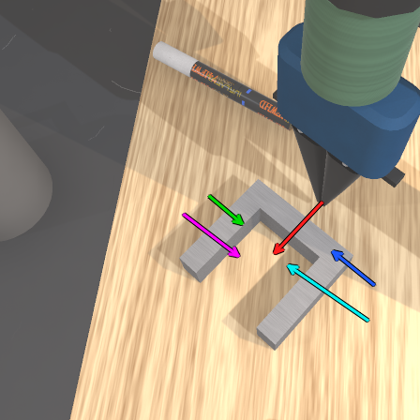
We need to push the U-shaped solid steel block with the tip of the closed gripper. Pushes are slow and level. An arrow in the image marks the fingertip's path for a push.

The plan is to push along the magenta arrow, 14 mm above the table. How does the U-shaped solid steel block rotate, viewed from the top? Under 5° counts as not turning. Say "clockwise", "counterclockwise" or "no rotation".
counterclockwise
